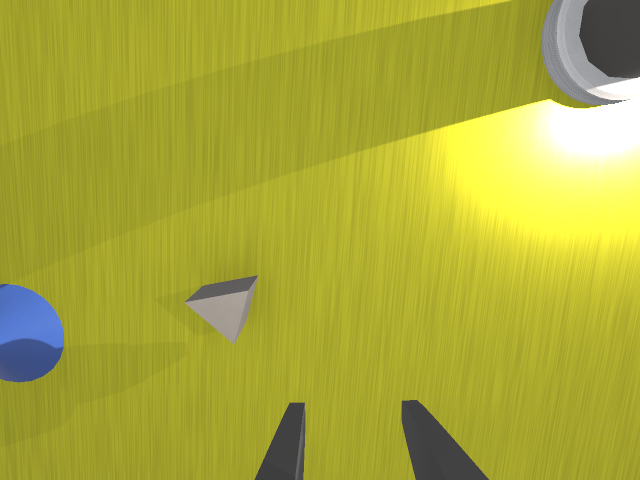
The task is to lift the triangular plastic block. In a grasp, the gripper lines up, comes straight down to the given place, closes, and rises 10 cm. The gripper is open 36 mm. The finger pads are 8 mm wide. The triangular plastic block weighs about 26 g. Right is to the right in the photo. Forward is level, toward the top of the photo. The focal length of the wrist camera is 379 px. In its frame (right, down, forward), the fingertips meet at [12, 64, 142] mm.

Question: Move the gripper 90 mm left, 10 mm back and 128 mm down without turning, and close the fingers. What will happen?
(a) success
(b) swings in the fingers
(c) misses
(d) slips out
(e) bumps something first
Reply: e

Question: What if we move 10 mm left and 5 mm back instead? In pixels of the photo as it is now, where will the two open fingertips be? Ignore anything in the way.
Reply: [278, 423] and [373, 421]

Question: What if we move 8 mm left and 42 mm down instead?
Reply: [291, 360] and [366, 358]

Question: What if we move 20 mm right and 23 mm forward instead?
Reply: [360, 353] and [459, 351]
